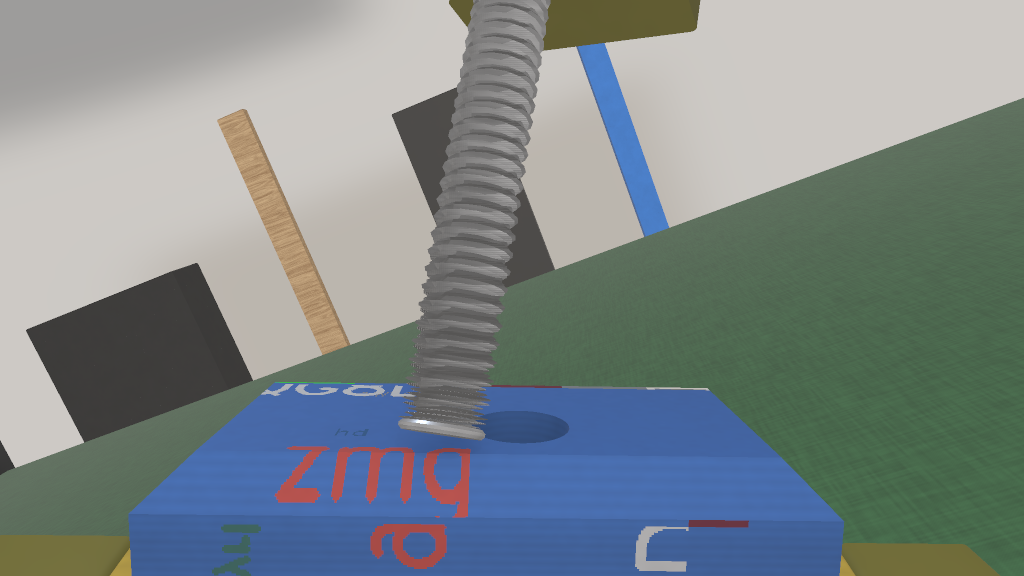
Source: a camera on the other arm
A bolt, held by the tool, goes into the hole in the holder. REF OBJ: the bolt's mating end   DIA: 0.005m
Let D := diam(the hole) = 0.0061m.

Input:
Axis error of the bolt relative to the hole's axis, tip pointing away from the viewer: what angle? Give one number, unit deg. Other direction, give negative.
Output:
-21.2
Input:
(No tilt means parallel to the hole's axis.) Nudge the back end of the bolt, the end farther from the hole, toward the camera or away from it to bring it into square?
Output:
Toward the camera
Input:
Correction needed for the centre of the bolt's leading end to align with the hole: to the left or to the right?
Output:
Right
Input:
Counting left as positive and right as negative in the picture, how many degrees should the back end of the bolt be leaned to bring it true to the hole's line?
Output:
7.7°
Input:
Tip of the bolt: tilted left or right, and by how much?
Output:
Left by 7.7°
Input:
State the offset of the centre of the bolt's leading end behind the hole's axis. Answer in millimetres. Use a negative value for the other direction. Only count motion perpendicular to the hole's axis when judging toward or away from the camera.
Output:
-4.5
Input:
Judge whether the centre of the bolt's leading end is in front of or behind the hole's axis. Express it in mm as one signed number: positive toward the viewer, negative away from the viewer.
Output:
+4.5
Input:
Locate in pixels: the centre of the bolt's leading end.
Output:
(441, 434)
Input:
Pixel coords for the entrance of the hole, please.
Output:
(519, 425)
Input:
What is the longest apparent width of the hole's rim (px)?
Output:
99 px
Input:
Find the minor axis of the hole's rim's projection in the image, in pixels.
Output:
32 px
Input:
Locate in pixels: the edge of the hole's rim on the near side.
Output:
(522, 443)
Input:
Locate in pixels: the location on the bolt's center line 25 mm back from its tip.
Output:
(506, 34)
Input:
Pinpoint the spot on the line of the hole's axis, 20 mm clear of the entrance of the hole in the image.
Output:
(527, 91)
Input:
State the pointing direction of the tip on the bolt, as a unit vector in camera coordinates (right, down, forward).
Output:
[-0.14, 0.96, -0.24]
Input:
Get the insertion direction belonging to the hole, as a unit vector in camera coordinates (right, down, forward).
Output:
[-0.02, 0.99, 0.13]
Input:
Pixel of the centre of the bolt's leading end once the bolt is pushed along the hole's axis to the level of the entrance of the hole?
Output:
(440, 451)
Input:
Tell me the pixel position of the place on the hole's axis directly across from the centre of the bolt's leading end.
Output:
(520, 410)
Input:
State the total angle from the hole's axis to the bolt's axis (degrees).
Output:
22.5°
